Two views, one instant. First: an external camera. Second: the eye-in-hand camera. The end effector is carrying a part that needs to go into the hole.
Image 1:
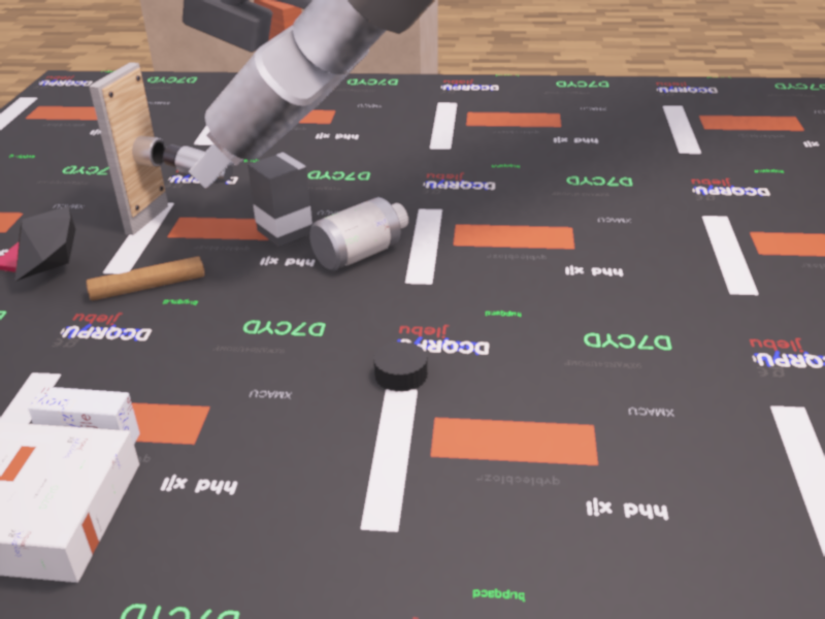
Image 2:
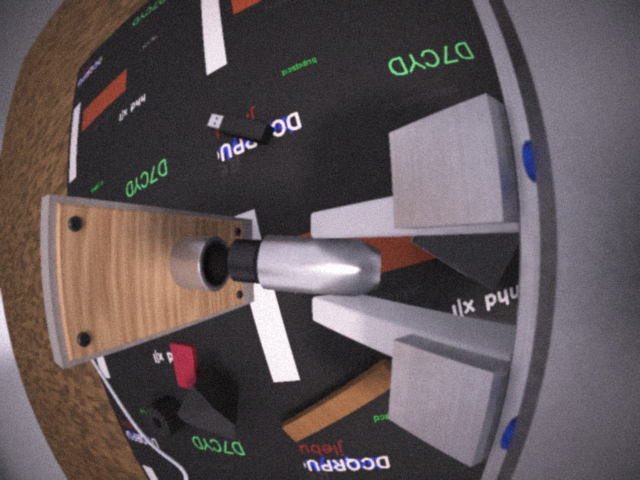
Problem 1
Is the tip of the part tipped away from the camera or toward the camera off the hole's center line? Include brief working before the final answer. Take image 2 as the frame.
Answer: If it were straight, the part would be seen about 56° from end-on
It's seen about 63° from end-on
Its rear end leans 63 - 56 = 7° away from the camera, so its tip points toward the camera
Answer: Toward

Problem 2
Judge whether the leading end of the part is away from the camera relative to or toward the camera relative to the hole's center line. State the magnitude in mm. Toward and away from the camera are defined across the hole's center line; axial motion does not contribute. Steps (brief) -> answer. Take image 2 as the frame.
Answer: Image 2: tip at [231, 259], hole at [216, 264]
Image 1: tip at [167, 154], hole at [158, 152]
Let g be the gap along the axis, d the offset away from image 2's camera, and s the offset downward in image 2
s ≈ -1.7 mm
In image 2 it looks 5.5 mm out along the axis: 0.8 g + 0.6 d + 0.01 s = 5.5
In image 1 it looks 0.0 mm across the axis (down is positive): 0.91 d + 0.42 s = 0.0
Solving: g = 6.3 mm, d = 0.8 mm
Answer: Away, 0.8 mm

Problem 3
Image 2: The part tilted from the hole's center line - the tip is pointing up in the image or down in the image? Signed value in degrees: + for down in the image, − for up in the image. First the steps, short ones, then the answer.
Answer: Tip at [231, 259]
50 mm back along its center line: [372, 268]
If it were straight, that would be at [372, 260]
The difference has a component of 8.4 px down in the image
At about 3.16 px/mm, that's 8.4 / 3.16 = 2.7 mm
Its rear end leans asin(2.7 / 50) = 3° that way, so its tip points up in the image
Answer: -3
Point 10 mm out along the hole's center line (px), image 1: [170, 154]
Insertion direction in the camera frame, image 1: [-0.94, -0.18, 0.29]
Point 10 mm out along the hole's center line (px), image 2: [238, 264]
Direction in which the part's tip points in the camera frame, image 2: [-0.99, -0.04, 0.16]
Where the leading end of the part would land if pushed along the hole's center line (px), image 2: [217, 259]
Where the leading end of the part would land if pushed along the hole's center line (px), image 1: [159, 152]
